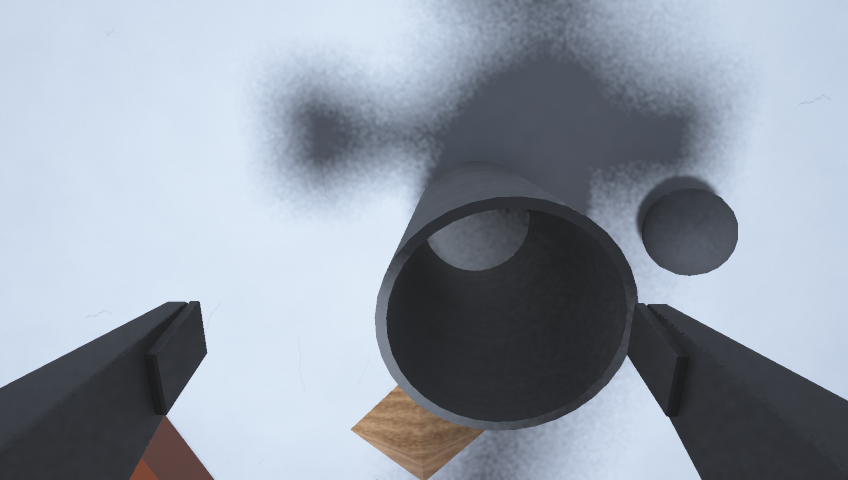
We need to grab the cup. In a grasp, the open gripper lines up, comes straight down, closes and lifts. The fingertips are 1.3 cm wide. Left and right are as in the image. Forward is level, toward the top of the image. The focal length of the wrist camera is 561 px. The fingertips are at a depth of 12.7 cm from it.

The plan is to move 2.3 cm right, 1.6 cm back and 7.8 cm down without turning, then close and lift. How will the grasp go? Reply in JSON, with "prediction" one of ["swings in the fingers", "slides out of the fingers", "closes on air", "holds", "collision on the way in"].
{"prediction": "holds"}
